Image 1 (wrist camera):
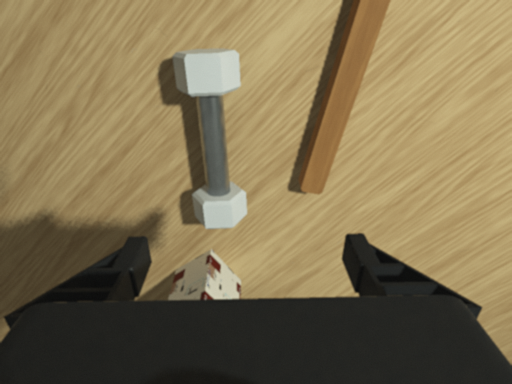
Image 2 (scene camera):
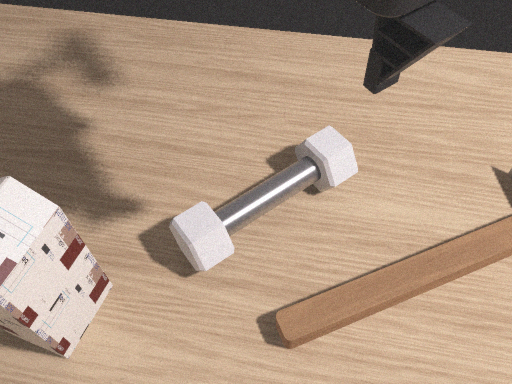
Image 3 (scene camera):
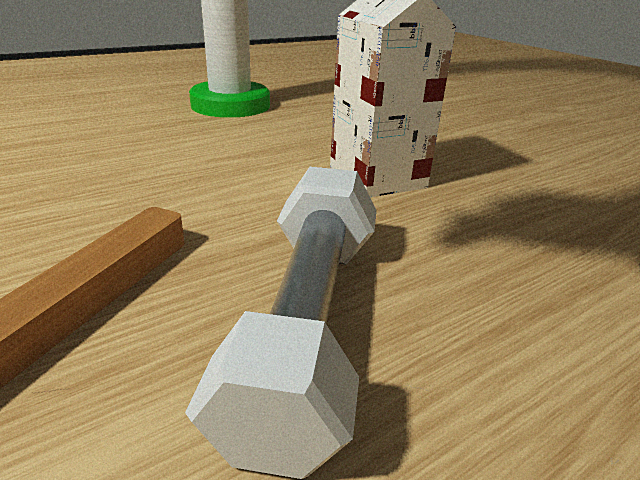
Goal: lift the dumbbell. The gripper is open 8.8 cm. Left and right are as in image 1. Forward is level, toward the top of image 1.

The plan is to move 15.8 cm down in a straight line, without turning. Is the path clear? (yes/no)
yes
